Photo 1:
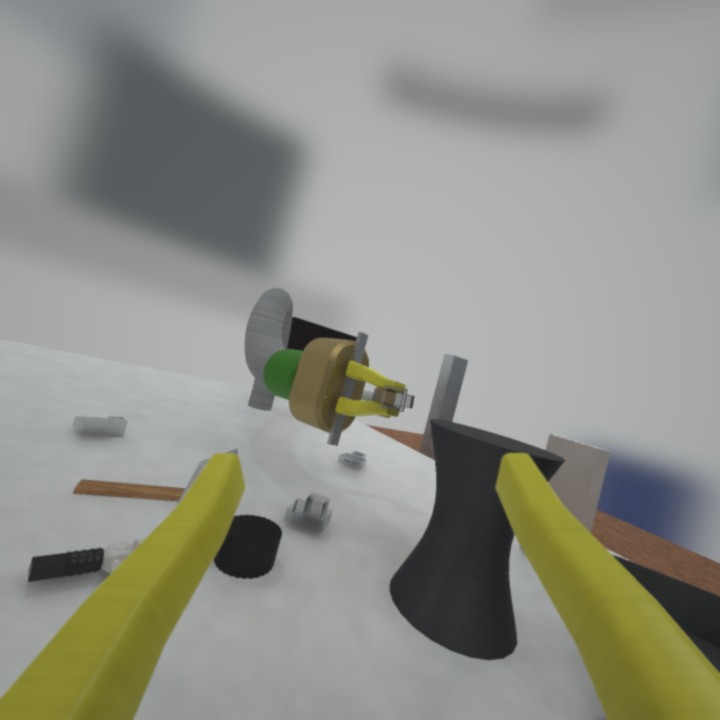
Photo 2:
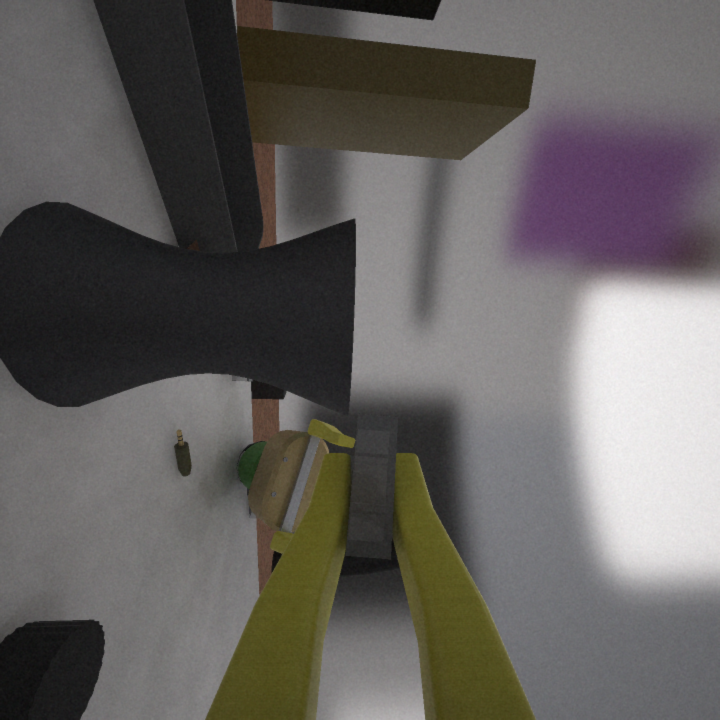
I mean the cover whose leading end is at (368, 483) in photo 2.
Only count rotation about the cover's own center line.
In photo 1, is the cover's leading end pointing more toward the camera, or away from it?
Toward

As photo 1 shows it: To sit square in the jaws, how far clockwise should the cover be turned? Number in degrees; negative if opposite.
4.4
